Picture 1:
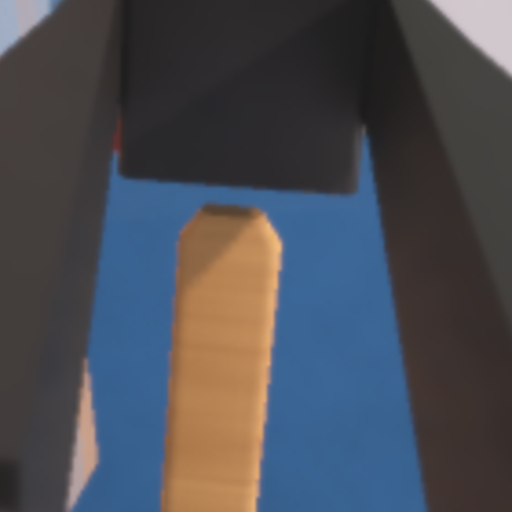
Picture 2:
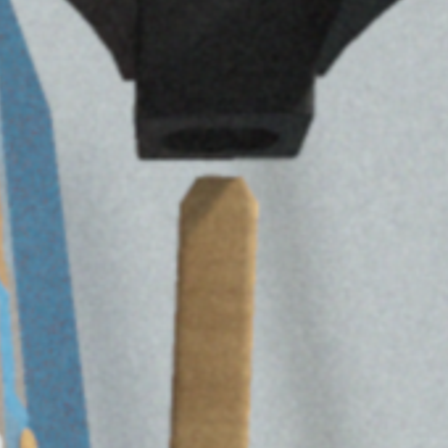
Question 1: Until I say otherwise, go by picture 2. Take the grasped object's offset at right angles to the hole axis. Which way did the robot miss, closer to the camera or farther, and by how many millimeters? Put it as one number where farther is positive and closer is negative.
-2.9 mm
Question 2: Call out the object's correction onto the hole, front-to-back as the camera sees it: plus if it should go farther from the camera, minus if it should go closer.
+2.9 mm
